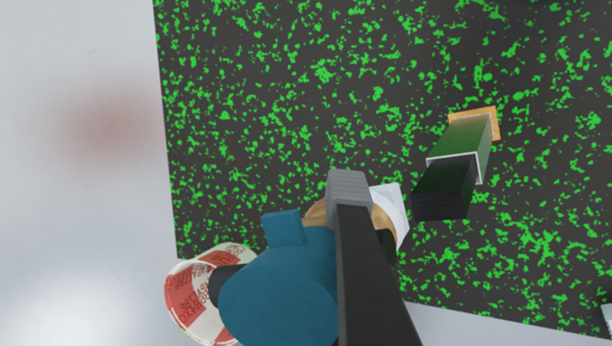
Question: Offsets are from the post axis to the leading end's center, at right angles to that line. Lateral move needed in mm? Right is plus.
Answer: 20 mm

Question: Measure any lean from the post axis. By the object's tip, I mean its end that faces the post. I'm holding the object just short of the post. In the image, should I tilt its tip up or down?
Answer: Up

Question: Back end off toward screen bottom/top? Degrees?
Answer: Toward screen top, 2°

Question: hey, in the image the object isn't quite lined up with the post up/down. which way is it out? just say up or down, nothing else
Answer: down

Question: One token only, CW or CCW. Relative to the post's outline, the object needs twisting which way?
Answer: CW

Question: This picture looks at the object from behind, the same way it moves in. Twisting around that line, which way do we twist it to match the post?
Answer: Clockwise.

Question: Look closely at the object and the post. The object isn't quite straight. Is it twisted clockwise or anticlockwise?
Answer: anticlockwise

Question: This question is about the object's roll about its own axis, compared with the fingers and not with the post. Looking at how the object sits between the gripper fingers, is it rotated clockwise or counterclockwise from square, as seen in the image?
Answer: Counterclockwise

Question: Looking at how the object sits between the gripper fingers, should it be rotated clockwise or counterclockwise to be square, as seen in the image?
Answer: Clockwise
